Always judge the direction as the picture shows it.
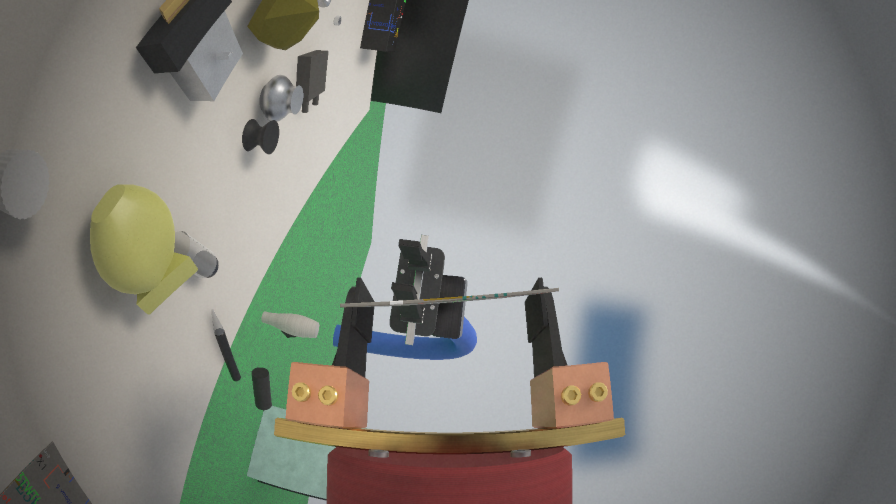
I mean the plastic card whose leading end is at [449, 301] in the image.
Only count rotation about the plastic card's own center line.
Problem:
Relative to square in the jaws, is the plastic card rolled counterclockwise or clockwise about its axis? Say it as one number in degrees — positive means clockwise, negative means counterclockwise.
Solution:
-4

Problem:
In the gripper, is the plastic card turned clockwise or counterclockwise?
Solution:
Counterclockwise
